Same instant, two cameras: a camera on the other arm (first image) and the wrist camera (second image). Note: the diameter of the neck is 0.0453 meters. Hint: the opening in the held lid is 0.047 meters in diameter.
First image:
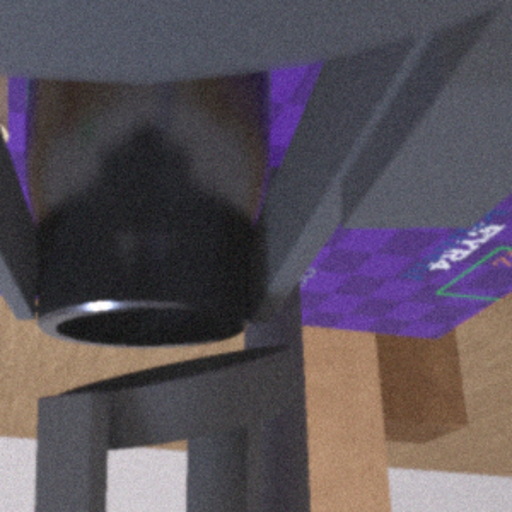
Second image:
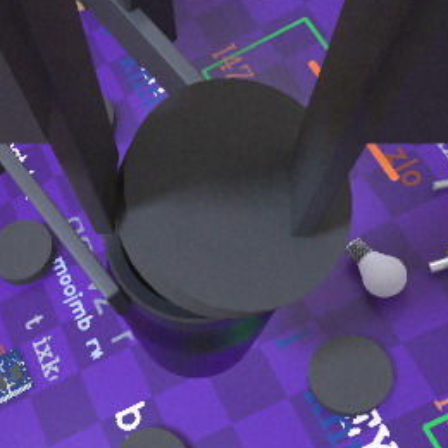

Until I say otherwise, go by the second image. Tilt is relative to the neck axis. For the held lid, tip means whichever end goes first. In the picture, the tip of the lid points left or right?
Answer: left
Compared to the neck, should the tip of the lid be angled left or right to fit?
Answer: Right.
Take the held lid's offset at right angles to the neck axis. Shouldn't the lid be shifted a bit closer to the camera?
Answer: Yes
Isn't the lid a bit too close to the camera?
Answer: No
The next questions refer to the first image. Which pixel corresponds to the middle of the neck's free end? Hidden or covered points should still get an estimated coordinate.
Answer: (140, 331)
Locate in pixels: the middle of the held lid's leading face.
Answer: (169, 370)
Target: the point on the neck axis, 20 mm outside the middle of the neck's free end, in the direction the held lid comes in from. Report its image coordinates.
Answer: (138, 423)
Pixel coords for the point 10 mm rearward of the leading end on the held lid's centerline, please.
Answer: (178, 414)
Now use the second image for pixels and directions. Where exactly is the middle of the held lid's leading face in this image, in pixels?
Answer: (224, 208)
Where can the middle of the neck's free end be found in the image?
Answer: (196, 230)
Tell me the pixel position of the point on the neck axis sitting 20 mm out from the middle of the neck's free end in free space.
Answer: (196, 202)
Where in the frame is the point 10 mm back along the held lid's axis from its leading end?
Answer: (240, 194)
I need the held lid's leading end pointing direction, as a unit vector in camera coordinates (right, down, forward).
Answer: [-0.21, 0.13, 0.97]
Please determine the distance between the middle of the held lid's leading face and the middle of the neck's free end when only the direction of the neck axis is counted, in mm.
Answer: 8.2 mm
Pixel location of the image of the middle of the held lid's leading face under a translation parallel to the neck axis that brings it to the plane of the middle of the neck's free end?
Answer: (222, 219)
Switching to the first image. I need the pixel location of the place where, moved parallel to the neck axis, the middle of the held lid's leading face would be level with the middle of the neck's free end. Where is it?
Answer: (170, 333)
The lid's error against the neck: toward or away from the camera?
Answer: Away
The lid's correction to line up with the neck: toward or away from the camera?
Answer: Toward
